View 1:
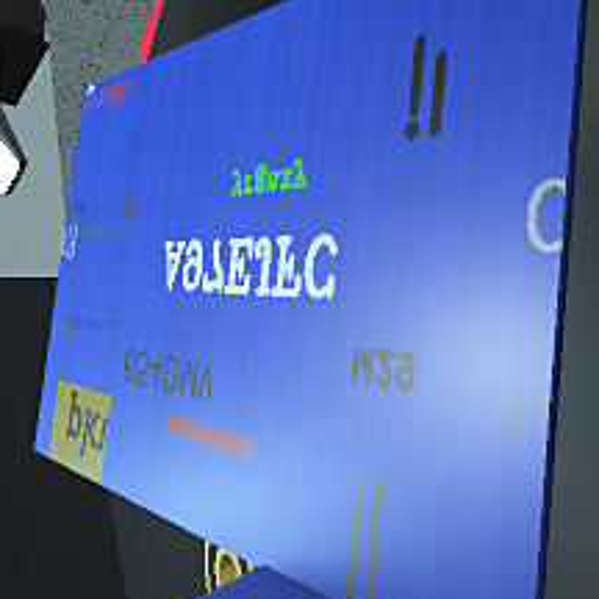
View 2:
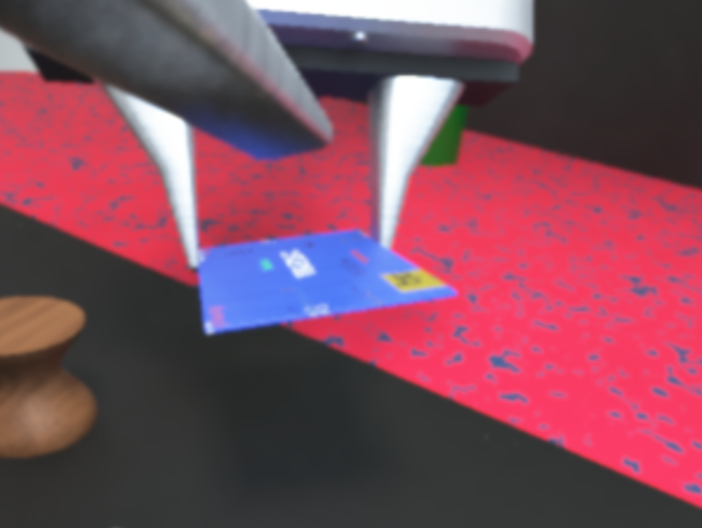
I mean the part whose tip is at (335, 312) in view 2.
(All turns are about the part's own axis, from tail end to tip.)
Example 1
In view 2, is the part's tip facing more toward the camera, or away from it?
Toward
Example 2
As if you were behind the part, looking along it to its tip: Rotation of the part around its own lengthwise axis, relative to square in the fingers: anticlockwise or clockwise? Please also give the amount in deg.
Clockwise, 7.6 deg
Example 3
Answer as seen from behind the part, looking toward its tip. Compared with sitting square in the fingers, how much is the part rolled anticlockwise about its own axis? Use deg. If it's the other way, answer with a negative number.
-7.6
